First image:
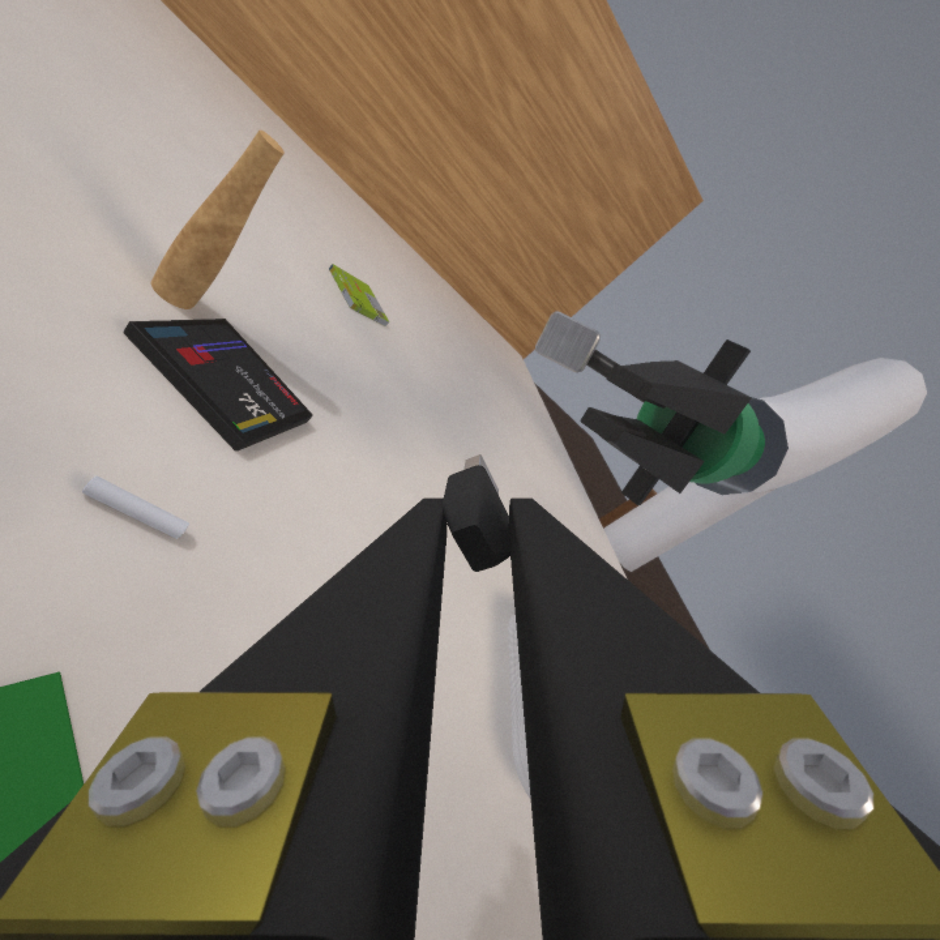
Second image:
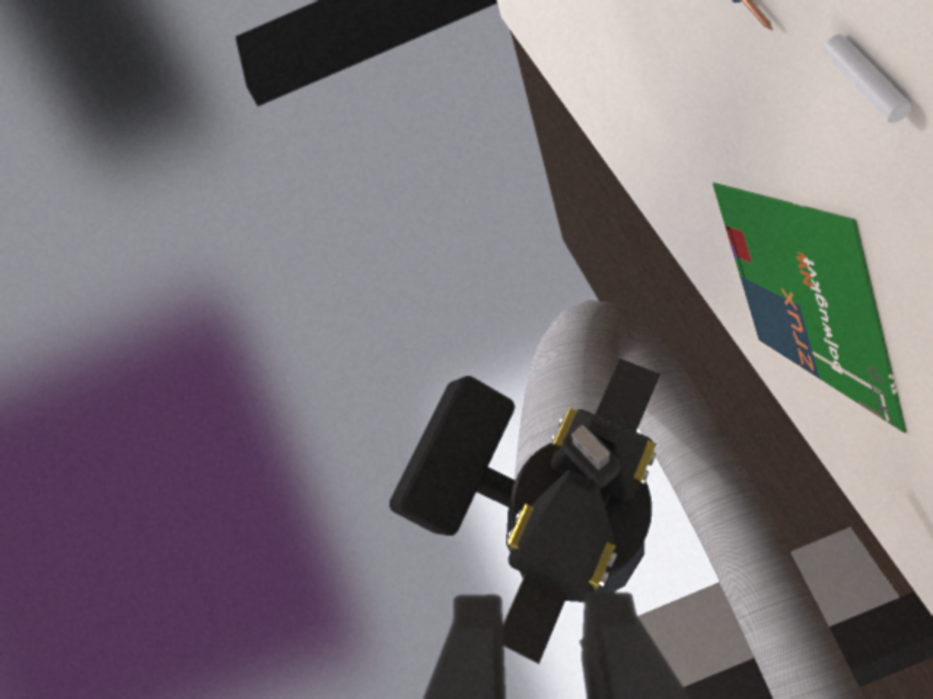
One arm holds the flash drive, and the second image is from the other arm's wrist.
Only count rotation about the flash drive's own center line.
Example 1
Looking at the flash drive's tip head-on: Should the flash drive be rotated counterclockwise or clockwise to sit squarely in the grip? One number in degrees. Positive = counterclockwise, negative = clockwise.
24

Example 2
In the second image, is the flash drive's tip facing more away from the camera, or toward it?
toward

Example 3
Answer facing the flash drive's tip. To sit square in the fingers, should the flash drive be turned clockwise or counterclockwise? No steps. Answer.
counterclockwise

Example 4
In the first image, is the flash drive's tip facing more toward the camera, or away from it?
away
